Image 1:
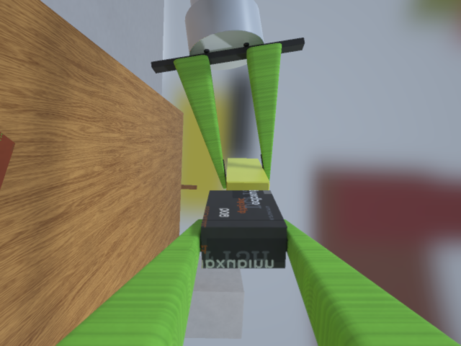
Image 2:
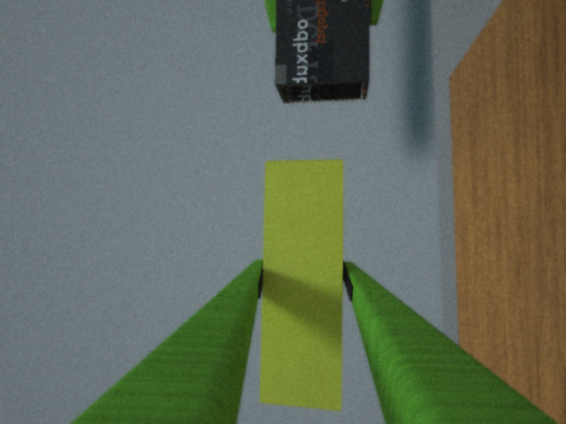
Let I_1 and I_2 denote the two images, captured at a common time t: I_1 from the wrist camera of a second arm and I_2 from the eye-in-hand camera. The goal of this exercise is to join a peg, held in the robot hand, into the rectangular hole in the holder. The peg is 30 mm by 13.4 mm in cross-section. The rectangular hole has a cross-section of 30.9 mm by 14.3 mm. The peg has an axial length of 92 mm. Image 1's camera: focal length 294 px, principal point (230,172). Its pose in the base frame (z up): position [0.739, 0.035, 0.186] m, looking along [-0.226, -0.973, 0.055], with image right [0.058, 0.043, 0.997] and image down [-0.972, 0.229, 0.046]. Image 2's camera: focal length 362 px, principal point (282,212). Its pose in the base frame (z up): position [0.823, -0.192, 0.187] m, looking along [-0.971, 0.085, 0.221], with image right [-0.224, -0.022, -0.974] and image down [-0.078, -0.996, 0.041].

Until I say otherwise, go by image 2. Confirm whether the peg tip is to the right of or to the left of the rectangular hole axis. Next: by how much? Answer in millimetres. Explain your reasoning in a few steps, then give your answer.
Leading end at (305,163), rectangular hole at (322,92)
Gap along the axis ≈ 28.9 mm
Pushed straight in, it lands at (306,93)
Its miss has a component of 16.0 px to the left
Scale that way ≈ 2.47 px/mm
Offset = 16.0 / 2.47 = 6.5 mm
=> Left, 6.5 mm
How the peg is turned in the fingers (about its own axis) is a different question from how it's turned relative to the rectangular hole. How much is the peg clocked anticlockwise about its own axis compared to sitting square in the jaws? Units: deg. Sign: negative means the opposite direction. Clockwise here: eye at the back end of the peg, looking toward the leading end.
9
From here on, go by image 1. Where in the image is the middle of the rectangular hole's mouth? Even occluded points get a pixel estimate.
(239,205)
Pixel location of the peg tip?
(247,191)
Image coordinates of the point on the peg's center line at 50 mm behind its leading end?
(244,174)
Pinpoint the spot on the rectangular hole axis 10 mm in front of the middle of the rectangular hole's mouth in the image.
(239,200)
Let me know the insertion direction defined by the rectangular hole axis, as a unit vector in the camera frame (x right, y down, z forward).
[0.00, 0.23, -0.97]
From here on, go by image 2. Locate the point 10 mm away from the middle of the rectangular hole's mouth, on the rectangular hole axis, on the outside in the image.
(322,117)
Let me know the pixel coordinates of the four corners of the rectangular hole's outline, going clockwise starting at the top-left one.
(282,87), (362,83), (360,98), (287,101)
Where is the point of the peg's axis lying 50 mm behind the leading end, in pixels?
(303,289)
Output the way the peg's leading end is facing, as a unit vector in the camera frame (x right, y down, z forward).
[0.02, -1.00, 0.08]
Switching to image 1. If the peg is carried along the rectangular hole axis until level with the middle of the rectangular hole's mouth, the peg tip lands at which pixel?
(250,205)
